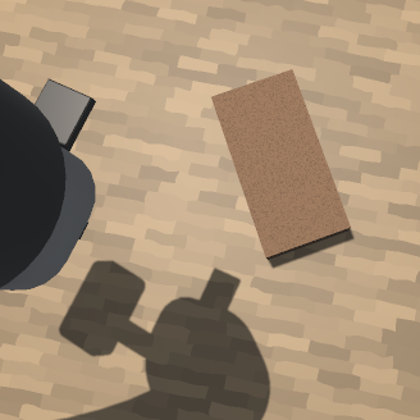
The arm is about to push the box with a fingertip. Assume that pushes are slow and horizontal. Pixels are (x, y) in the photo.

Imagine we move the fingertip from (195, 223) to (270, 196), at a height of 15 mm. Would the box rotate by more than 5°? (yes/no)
yes
